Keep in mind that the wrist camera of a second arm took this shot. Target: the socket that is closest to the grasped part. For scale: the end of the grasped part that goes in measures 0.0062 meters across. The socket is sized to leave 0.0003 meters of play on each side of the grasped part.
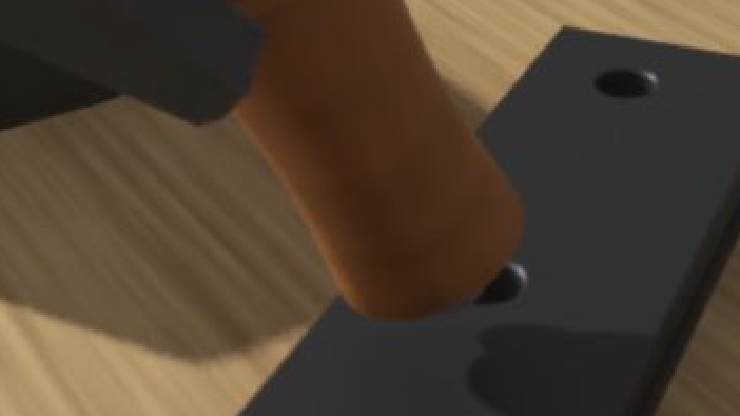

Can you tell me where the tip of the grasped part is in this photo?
[454, 285]

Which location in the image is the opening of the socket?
[486, 280]

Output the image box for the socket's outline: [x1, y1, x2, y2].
[449, 259, 523, 302]

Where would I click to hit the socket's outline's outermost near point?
[487, 302]

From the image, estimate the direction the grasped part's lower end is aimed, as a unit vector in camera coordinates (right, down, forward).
[0.30, 0.59, 0.75]

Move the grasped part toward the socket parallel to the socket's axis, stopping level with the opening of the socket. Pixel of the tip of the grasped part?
[456, 319]

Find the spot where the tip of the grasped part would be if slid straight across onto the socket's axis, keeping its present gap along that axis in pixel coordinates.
[485, 247]

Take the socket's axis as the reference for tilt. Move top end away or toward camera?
away

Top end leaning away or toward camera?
toward

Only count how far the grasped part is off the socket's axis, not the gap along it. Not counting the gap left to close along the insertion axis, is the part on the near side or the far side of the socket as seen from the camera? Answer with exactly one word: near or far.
near

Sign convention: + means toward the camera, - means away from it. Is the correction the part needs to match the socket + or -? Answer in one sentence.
The correction is -.
